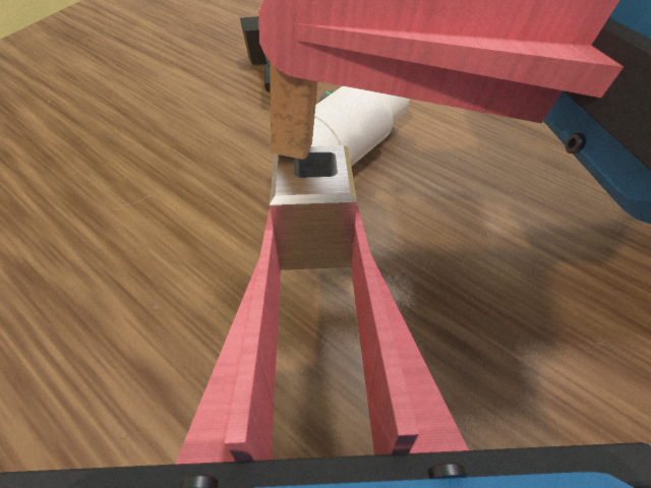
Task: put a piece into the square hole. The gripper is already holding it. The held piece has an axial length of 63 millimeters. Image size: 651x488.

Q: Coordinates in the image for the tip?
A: [292, 146]
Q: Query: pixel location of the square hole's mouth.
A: [315, 164]
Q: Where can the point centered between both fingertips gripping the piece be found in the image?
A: [261, 15]
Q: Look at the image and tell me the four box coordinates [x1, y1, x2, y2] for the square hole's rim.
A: [293, 151, 338, 178]
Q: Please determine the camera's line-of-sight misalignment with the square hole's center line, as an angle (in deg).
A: 55.1 deg
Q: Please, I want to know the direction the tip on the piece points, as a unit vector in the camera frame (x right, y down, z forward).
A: [-0.10, 0.65, 0.75]
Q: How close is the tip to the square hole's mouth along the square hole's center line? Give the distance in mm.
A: 1.2 mm
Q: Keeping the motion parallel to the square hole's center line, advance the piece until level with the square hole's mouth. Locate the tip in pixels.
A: [292, 149]
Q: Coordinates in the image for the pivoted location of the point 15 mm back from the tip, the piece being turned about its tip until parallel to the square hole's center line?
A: [288, 96]
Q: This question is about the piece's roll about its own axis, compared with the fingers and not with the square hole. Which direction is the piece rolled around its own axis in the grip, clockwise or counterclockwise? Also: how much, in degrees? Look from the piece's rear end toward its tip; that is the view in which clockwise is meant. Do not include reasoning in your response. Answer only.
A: clockwise, 13.2 deg
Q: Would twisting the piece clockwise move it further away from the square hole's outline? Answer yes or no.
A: Yes
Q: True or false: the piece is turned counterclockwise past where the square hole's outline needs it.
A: False
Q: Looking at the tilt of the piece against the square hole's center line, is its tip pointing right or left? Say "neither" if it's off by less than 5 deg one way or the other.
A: left
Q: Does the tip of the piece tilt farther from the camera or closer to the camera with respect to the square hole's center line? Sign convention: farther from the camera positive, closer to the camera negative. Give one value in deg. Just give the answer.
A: 1.0
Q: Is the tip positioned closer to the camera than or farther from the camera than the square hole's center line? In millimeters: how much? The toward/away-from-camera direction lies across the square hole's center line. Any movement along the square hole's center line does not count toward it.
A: farther, 7.9 mm
